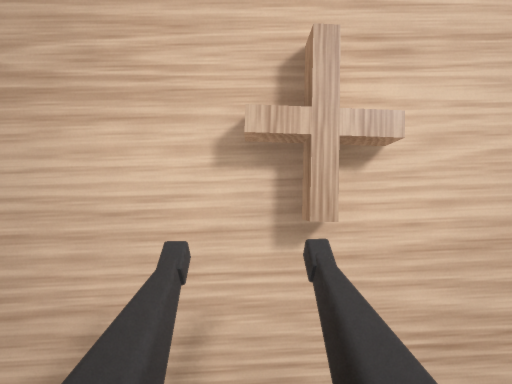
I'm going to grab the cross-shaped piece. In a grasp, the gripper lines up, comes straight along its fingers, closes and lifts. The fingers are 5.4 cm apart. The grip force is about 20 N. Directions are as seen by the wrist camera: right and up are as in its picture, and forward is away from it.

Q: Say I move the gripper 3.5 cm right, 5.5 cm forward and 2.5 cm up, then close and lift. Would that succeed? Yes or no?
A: Yes

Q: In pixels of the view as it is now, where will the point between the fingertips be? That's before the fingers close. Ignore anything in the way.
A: [301, 194]

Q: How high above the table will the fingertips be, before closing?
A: 1.5 cm
